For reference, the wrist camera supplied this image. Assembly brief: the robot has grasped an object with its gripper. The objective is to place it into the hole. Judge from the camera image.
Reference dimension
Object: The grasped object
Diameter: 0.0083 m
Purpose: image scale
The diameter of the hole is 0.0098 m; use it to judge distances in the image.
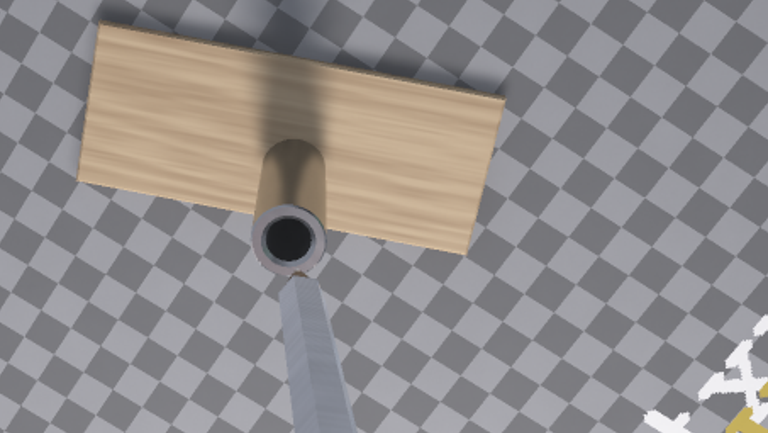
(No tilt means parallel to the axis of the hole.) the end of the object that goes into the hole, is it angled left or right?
left
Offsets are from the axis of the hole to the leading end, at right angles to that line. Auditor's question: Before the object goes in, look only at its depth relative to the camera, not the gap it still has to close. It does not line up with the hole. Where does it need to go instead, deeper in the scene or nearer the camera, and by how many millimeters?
Deeper in the scene, 5 mm
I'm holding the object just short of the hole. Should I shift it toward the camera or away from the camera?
I should shift it away from the camera.
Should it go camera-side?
No.
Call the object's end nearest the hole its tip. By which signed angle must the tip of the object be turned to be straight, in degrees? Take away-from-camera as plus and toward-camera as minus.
-6.0°
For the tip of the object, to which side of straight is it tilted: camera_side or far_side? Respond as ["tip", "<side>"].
["tip", "far_side"]
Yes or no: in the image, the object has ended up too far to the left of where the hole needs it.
No
